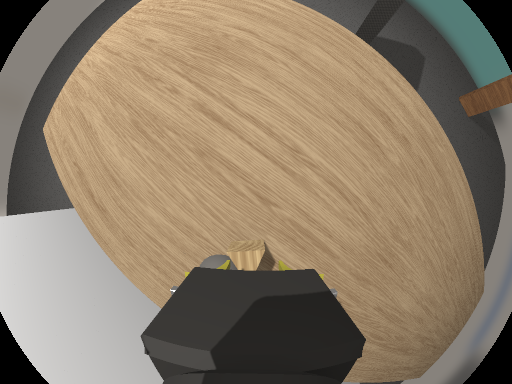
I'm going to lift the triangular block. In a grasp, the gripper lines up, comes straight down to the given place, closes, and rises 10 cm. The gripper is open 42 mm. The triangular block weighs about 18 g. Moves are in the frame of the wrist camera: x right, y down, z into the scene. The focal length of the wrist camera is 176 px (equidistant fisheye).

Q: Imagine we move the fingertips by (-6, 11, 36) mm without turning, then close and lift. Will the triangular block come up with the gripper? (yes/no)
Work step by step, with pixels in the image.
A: Open fingertips: (229, 259) and (268, 260)
Their height above the table: 26 mm
Way in: clear.
The fingers overlap it by 12 mm from their tips.
Width at the pads: 28 mm
Once gripped, the pads press on it about 25° from head-on.
Weight: about 18 g
Center of mass: (247, 256), 1 mm horizontally from the middle of where it's gripped
The pads can hold that.
Answer: yes

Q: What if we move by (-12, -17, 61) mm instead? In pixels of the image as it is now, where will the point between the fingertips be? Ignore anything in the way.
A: (244, 230)

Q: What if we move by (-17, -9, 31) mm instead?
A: (238, 243)

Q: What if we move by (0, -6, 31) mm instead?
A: (254, 246)

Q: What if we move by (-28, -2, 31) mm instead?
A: (227, 249)

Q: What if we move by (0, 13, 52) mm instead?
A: (254, 256)

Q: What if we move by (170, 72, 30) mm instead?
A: (378, 289)

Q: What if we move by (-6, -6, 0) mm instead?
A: (247, 257)

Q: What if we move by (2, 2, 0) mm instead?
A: (257, 265)
